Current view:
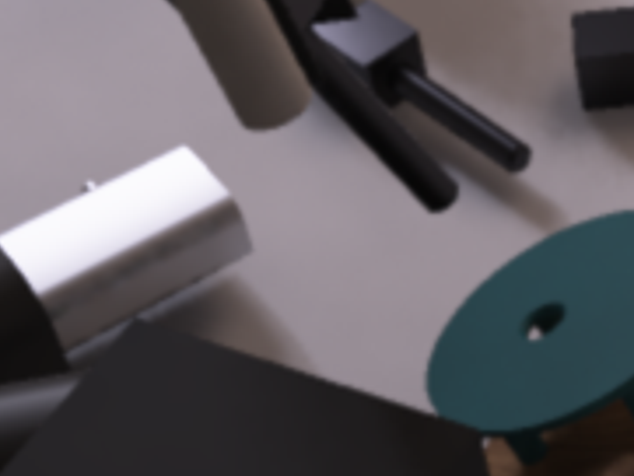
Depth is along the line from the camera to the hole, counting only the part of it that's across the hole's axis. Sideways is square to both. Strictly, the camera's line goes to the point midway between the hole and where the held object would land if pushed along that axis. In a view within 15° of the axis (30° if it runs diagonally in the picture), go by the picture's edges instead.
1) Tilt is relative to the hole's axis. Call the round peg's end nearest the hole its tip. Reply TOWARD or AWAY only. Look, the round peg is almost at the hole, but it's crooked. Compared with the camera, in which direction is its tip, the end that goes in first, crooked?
TOWARD
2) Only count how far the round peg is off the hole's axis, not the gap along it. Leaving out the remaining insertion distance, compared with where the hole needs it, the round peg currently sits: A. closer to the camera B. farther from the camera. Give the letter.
A
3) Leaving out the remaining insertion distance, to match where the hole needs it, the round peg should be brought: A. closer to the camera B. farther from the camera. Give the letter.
B
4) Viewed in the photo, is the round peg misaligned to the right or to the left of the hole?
Left
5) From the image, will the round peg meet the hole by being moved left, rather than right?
No
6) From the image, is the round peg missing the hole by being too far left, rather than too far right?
Yes
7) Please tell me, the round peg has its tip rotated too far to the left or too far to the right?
Too far to the right.
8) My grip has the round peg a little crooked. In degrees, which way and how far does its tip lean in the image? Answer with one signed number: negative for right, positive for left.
-8.9°
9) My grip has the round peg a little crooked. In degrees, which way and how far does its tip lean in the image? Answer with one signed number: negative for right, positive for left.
-8.9°
